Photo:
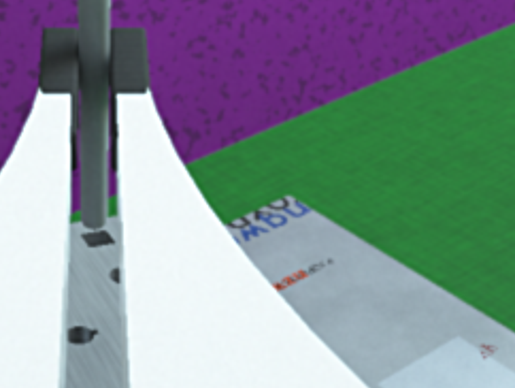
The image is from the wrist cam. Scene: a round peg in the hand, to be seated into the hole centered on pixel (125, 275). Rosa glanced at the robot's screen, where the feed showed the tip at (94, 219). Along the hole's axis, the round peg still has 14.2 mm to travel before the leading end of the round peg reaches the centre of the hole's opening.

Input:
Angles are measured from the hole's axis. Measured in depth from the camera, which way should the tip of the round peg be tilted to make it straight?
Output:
Toward the camera
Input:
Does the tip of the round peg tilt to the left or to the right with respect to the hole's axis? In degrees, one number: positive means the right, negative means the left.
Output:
0
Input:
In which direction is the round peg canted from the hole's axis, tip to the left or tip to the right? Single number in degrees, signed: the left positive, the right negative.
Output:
0
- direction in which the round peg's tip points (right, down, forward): [0.00, 0.77, 0.64]
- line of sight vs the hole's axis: 58 deg
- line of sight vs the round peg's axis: 40 deg
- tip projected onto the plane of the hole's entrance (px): (93, 274)
